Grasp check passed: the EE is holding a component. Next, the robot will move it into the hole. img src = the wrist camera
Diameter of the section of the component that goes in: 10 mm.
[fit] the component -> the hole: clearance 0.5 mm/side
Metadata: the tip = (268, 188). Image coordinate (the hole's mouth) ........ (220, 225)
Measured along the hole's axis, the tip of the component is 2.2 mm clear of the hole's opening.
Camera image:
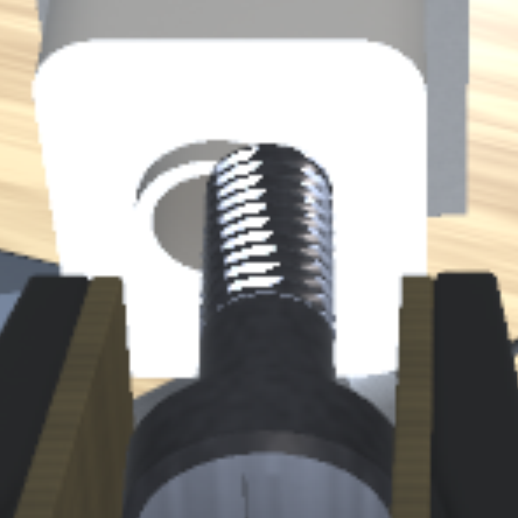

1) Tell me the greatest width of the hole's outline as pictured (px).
137 px
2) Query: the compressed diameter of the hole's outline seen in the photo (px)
100 px
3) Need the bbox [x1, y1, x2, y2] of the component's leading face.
[206, 141, 330, 234]
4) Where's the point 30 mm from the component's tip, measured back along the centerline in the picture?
(265, 478)
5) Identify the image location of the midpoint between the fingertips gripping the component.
(270, 427)
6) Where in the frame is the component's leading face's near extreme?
(273, 141)
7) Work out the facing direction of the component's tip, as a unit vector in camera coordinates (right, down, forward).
[-0.07, -0.69, 0.72]
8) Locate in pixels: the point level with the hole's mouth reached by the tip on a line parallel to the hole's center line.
(270, 170)
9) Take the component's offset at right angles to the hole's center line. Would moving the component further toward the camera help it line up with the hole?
No
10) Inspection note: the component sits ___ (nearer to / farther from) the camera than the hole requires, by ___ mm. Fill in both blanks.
Nearer to, 6.2 mm
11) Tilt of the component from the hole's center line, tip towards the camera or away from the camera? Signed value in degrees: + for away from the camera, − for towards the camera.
0
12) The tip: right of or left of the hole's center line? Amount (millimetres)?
Right, 3.5 mm
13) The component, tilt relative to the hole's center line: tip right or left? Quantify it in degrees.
Left, 2 degrees
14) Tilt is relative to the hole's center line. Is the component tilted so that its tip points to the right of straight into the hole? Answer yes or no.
no
